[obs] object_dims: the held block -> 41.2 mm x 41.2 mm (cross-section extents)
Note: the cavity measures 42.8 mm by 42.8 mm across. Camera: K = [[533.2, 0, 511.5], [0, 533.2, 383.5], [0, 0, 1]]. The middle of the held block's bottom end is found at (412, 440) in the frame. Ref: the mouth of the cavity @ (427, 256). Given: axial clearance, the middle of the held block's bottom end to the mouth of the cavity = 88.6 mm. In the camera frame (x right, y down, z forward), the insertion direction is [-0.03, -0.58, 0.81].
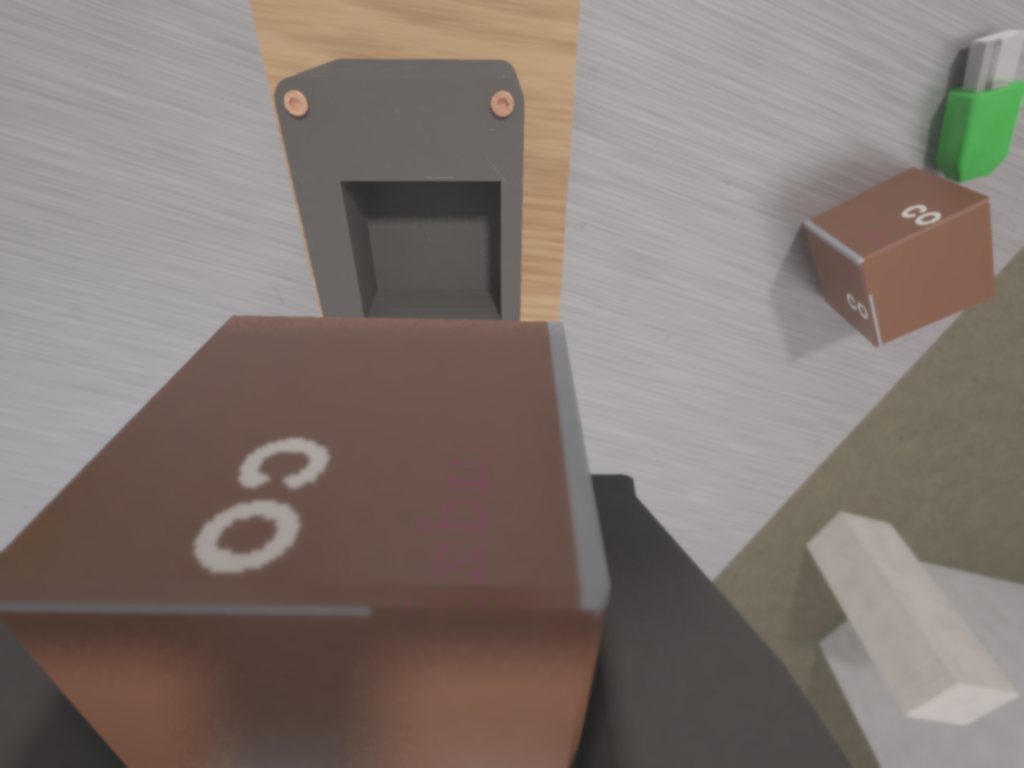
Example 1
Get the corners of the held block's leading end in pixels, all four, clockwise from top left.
(245, 318), (554, 324), (538, 532), (304, 529)

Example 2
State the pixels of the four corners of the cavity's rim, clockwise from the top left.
(340, 180), (501, 180), (501, 321), (364, 322)

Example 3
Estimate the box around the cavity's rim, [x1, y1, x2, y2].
[340, 180, 501, 322]

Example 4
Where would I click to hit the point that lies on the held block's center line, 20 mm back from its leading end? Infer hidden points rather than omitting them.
(386, 550)

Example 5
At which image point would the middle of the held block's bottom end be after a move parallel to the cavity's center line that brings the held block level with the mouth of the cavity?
(450, 231)

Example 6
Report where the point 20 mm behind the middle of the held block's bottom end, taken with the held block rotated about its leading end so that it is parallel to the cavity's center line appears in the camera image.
(392, 554)

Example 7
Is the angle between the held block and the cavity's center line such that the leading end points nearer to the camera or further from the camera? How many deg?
1.6 deg further

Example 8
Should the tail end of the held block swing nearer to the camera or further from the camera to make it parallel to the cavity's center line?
Further

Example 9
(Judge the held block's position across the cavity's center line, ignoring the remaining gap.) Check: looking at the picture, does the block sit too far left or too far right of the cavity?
Too far right

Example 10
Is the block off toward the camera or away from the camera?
toward the camera

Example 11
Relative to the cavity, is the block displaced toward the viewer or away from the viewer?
Toward the viewer

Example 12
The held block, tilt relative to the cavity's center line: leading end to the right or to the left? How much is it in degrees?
2.1 deg right

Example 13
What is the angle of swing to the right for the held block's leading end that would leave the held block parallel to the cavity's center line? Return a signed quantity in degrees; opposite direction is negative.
-2.1

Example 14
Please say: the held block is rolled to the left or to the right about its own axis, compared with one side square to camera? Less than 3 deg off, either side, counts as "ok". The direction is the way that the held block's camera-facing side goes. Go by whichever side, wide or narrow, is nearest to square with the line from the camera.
Left
